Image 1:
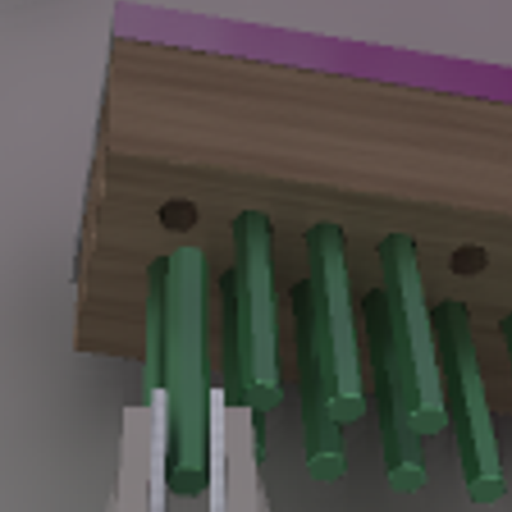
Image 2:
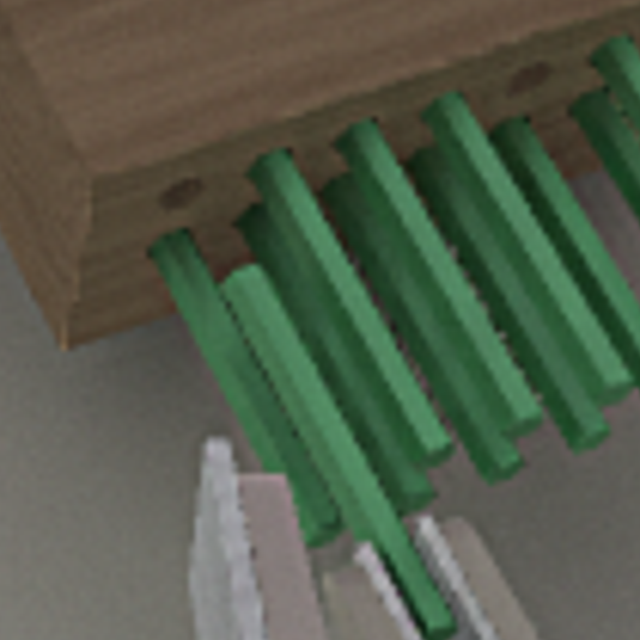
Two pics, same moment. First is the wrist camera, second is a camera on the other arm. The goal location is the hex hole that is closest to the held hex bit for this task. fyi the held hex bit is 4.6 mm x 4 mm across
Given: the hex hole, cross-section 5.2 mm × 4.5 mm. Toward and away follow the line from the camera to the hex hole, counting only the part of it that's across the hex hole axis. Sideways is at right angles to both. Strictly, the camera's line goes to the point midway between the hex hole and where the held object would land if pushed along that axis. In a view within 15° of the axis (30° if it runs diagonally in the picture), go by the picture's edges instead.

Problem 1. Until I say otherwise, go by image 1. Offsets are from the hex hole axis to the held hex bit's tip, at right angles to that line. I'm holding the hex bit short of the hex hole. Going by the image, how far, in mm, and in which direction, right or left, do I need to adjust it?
1.1 mm, left
